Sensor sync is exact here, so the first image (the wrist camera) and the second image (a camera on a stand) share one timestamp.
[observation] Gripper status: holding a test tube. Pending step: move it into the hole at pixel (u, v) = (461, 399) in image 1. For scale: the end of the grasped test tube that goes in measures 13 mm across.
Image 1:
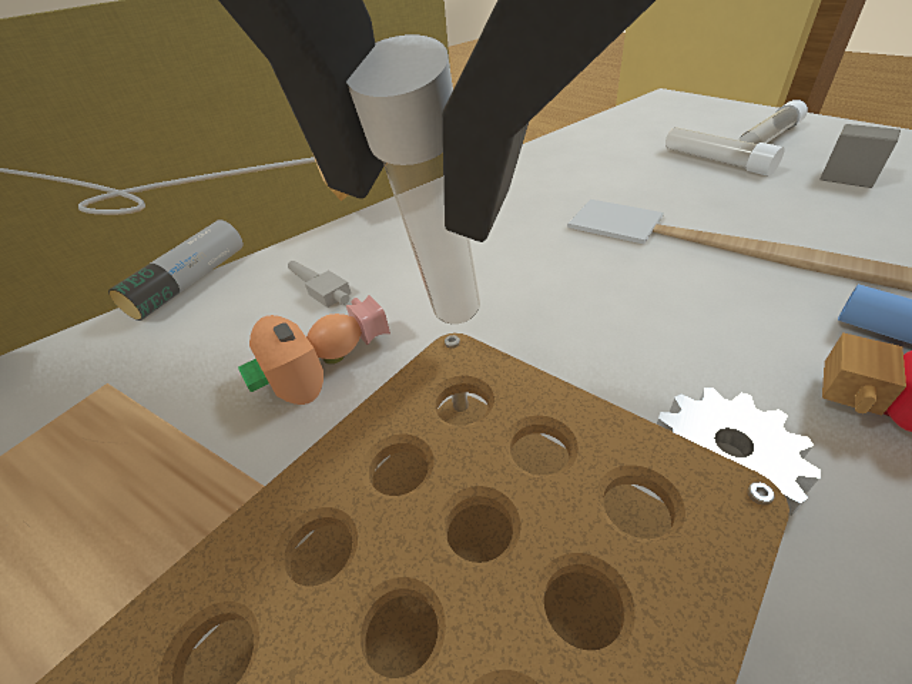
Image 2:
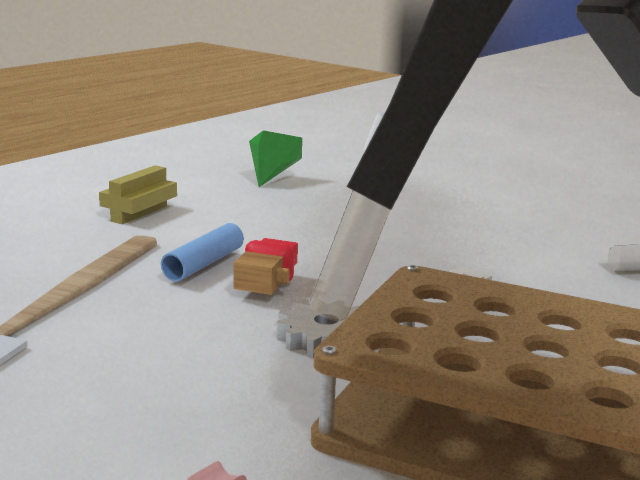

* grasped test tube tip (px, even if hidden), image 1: [456, 305]
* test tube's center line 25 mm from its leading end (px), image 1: [441, 243]
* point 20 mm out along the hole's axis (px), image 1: [453, 342]
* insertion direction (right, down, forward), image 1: [0.09, 0.73, 0.67]
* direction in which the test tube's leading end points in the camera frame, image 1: [0.14, 0.49, 0.86]
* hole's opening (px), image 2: [390, 343]
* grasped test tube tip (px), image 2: [327, 311]
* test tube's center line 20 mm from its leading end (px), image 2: [349, 255]
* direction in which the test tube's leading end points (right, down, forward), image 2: [-0.34, 0.89, 0.30]
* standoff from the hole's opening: 13.2 mm
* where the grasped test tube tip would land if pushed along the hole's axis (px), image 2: [325, 348]
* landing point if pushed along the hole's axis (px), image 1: [460, 341]
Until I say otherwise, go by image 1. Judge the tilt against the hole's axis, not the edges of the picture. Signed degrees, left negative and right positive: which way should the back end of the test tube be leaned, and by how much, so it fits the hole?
+4°
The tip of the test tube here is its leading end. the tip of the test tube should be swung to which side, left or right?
left
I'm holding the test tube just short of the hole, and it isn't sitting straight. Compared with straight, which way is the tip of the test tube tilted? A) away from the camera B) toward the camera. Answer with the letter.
A
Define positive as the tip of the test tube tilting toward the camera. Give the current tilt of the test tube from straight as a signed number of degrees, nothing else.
-17
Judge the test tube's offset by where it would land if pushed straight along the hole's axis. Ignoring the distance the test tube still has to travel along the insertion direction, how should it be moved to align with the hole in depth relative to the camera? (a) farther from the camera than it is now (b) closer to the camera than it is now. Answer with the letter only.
b
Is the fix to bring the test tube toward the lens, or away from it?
Toward the lens, 22.0 mm.
